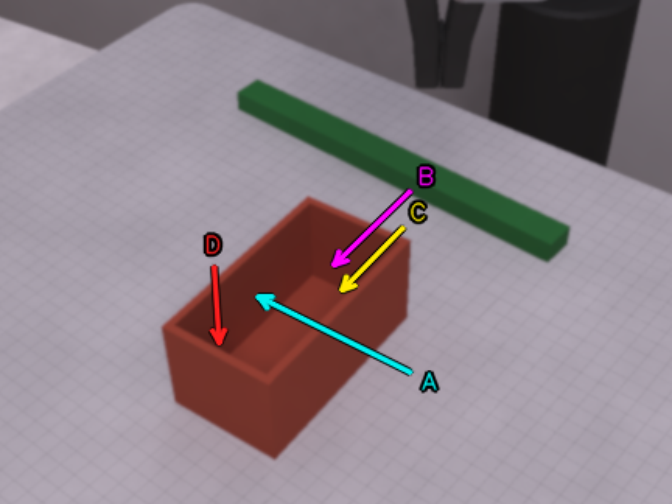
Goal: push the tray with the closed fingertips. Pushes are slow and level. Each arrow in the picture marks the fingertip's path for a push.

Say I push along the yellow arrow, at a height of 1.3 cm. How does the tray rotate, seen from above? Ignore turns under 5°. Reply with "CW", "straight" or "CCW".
straight
